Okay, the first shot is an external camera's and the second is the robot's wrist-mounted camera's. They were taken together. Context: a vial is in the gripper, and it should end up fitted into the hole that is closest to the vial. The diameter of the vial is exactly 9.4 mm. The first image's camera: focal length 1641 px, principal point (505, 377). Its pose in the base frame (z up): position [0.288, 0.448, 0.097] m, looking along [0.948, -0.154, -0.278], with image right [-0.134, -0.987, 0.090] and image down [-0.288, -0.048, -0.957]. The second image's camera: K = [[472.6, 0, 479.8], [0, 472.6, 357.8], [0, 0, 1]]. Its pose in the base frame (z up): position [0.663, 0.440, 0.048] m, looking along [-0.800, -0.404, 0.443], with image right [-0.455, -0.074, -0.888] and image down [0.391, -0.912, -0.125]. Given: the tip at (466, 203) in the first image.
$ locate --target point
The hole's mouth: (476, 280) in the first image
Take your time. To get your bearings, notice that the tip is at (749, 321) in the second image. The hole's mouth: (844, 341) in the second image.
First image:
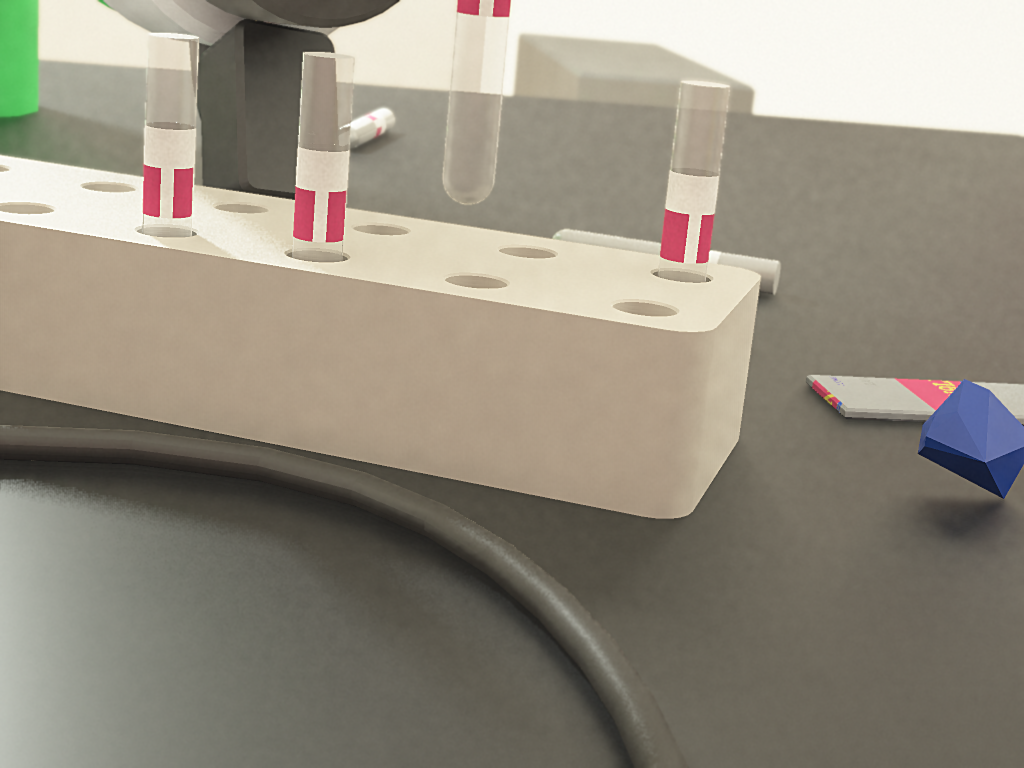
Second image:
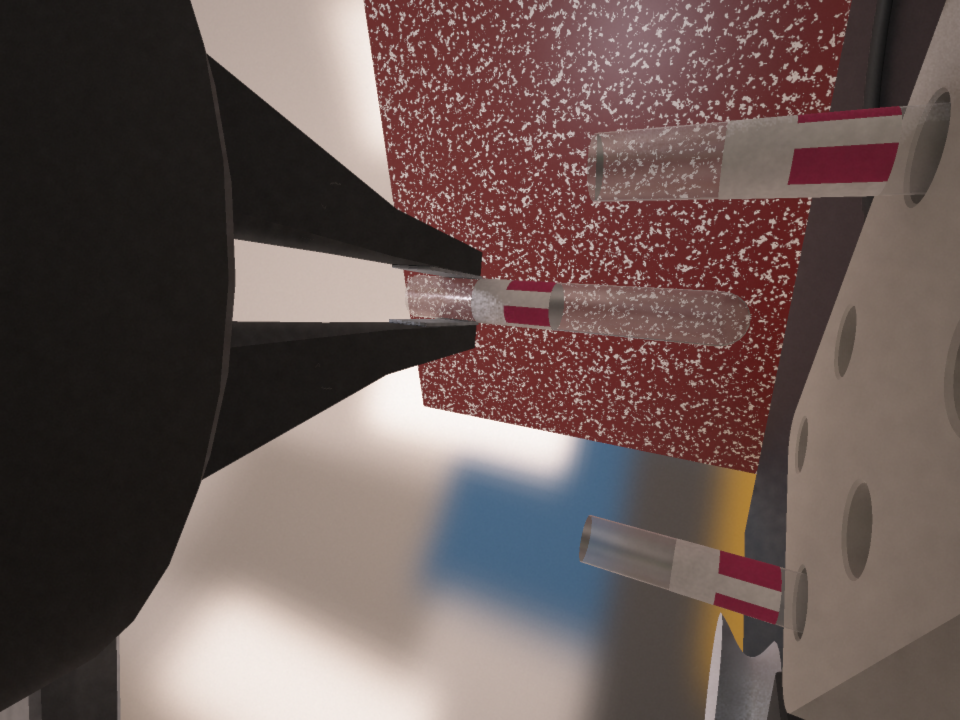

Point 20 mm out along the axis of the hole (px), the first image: (486, 171)
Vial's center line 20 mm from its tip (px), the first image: (476, 91)
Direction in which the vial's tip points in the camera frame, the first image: [-0.09, 0.95, 0.28]
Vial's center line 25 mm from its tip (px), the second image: (599, 309)
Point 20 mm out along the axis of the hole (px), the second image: (706, 329)
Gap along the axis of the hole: 14 mm
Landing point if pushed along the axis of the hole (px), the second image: (850, 329)
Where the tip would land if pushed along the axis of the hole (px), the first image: (460, 277)
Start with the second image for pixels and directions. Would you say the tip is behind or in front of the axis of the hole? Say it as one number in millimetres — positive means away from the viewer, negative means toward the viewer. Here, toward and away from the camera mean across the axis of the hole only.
-3
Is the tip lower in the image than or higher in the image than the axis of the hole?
Higher
